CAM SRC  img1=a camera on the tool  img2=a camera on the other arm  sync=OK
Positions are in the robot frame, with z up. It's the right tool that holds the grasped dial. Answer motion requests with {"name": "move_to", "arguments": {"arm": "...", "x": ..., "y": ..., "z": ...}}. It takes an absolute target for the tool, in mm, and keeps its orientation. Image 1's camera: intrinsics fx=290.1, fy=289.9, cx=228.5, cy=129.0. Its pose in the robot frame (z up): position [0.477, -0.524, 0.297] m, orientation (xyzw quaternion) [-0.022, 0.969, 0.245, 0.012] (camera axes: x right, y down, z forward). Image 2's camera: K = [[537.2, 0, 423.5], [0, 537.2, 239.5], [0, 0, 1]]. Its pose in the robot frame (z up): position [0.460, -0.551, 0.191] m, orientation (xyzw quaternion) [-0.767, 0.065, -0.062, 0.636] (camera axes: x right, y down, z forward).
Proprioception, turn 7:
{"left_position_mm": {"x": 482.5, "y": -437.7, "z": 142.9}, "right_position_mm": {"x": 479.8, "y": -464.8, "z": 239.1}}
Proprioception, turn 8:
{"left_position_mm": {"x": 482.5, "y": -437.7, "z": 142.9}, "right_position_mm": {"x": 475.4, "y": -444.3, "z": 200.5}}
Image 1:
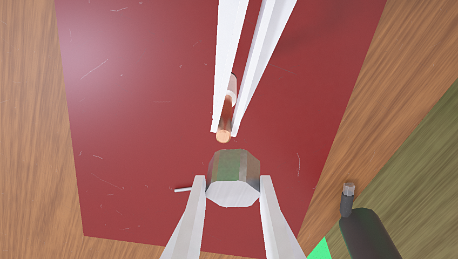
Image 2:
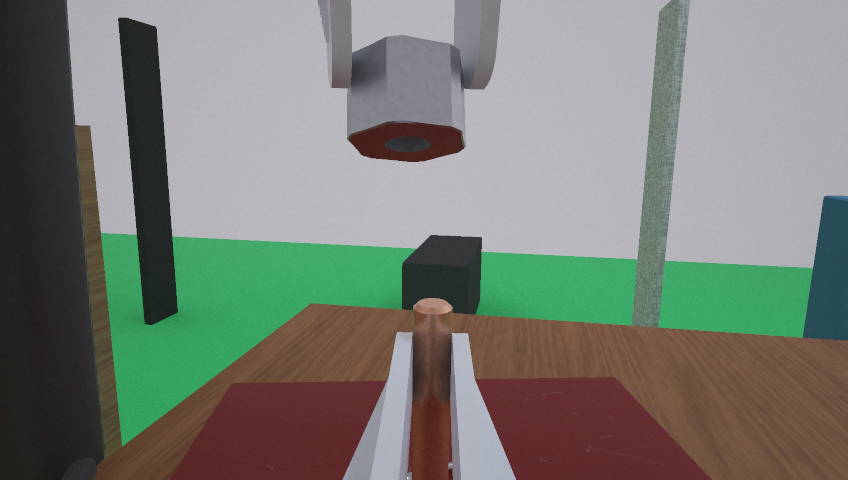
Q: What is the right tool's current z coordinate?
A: 200.5
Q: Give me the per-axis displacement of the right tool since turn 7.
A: {"x": -4.4, "y": 20.5, "z": -38.6}
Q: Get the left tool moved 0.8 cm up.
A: {"name": "move_to", "arguments": {"arm": "left", "x": 482.5, "y": -437.7, "z": 150.9}}
